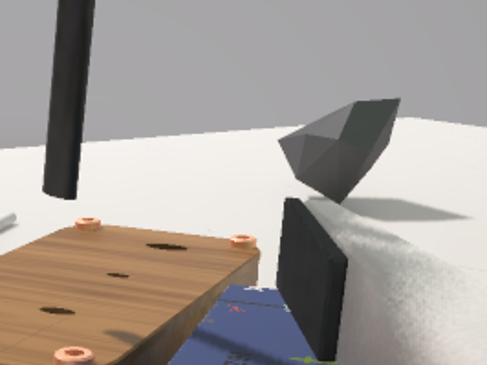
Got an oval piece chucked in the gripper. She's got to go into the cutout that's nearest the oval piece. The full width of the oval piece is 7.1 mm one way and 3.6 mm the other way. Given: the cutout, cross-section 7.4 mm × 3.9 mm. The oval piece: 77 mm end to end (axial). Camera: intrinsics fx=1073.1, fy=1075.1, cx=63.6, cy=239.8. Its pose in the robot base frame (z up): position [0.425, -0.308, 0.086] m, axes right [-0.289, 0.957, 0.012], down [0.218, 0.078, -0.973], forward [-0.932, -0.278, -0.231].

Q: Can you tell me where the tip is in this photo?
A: (59, 194)

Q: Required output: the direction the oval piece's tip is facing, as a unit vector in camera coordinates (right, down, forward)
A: [-0.09, 0.92, 0.38]

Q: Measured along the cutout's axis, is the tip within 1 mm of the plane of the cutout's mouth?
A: no

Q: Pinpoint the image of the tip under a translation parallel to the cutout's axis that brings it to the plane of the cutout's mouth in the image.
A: (57, 308)

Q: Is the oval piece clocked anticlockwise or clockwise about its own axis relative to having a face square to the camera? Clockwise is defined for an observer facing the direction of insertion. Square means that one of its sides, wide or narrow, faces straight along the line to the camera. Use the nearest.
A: clockwise

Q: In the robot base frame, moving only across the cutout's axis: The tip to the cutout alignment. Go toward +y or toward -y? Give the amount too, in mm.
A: +y, 0.4 mm

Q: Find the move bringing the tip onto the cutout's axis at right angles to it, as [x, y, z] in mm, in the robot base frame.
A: [1.5, 0.4, 0.0]

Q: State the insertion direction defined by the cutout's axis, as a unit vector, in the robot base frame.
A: [0.00, 0.00, -1.00]

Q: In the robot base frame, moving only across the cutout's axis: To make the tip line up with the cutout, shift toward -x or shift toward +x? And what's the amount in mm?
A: +x, 1.5 mm

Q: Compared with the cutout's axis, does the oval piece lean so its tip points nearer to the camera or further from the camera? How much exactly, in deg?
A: further, 9°

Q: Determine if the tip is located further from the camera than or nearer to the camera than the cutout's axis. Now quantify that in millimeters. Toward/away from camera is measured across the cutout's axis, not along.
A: further, 1.5 mm

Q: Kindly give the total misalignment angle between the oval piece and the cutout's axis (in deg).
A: 10°
